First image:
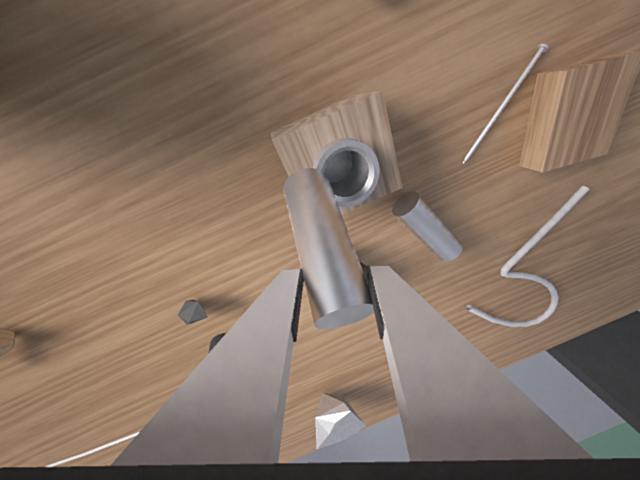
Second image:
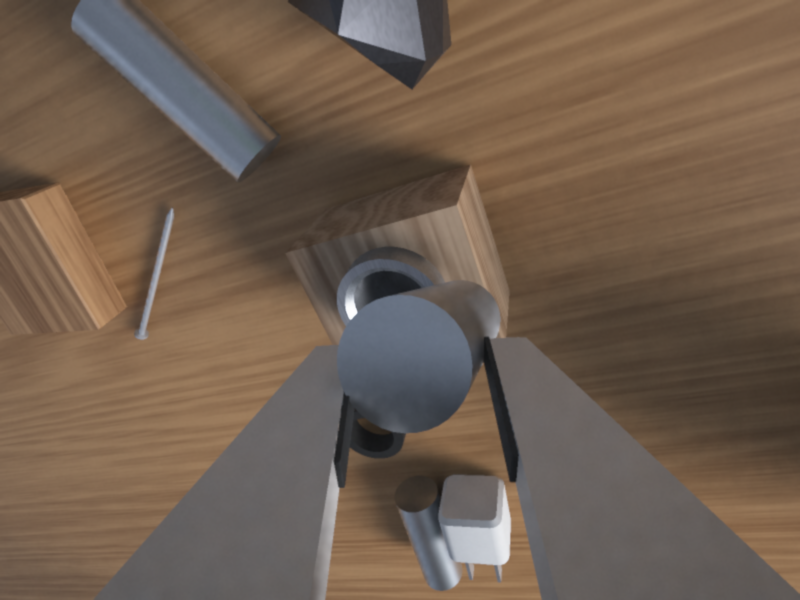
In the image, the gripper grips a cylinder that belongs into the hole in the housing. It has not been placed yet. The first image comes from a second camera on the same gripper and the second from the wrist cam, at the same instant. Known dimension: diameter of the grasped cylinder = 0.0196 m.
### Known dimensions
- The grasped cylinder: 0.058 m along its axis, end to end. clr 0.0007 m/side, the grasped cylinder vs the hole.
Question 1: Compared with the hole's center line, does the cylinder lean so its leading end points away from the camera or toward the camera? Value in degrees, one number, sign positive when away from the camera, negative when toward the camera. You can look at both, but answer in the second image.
25
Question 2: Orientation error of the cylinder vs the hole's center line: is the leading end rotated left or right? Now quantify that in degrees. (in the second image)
Right, 10°
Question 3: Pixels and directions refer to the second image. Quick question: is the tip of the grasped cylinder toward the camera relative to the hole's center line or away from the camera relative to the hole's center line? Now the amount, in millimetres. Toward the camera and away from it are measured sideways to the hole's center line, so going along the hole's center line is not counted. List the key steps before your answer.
The second image: leading end at (460, 319), hole at (389, 308)
The first image: leading end at (306, 186), hole at (348, 175)
Let g be the gap along the axis, d the offset away from the second image's camera, and s the offset to the right in the second image
s ≈ 18.3 mm
In the second image it looks -4.8 mm out along the axis: 0.58 g + 0.81 d - 0.1 s = -4.8
In the first image it looks -10.5 mm out along the axis: 0.37 g - 0.42 d - 0.83 s = -10.5
Solving: g = 4.7 mm, d = -7.0 mm
Answer: Toward, 7.0 mm
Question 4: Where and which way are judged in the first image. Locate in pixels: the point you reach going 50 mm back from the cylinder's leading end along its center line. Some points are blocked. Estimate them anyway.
(338, 294)
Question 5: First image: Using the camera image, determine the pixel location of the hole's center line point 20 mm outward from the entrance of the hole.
(362, 188)
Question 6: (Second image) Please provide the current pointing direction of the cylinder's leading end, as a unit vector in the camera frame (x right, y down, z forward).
[0.26, -0.07, 0.96]
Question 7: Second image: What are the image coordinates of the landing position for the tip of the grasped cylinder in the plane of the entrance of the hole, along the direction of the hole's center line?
(462, 309)
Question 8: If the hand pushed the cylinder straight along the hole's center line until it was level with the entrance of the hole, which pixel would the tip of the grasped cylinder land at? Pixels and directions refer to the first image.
(305, 183)
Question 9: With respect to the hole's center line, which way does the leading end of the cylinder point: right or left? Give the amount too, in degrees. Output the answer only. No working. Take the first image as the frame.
Left, 4°
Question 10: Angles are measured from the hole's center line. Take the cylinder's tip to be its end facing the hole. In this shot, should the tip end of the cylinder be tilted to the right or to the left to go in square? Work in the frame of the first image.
It should be tilted to the right.
